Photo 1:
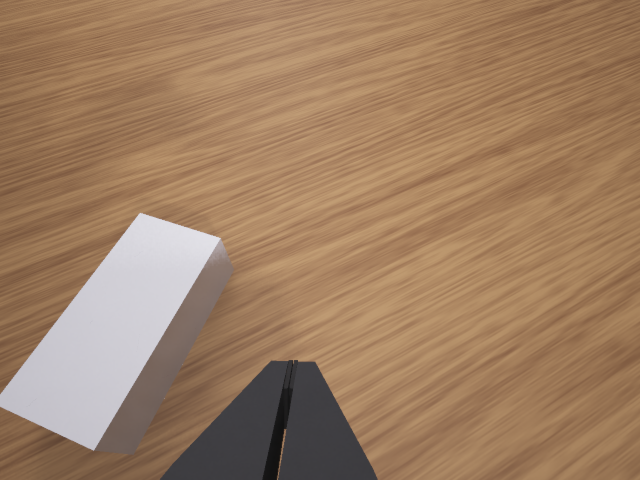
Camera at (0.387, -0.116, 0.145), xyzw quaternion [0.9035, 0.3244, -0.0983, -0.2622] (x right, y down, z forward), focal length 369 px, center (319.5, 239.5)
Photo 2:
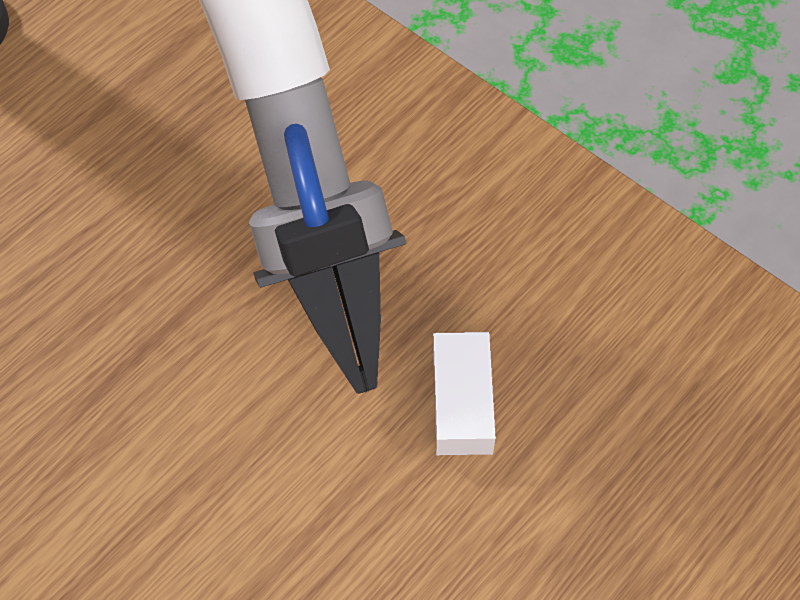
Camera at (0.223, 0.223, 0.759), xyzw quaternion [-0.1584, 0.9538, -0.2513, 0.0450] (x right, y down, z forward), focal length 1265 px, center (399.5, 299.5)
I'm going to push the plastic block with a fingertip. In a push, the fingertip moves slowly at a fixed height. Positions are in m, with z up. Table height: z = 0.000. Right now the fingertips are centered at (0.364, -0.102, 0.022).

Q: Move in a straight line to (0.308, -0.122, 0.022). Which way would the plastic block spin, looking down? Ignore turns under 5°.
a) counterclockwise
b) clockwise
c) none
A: c

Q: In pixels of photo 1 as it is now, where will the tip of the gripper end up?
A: (136, 319)

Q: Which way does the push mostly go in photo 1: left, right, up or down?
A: left

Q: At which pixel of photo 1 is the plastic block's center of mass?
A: (137, 323)

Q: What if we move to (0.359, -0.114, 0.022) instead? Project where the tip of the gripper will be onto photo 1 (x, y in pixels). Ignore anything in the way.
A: (257, 400)

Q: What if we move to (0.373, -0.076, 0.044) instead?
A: (372, 309)

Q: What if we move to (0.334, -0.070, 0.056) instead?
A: (283, 202)

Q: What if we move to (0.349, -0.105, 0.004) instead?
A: (262, 371)
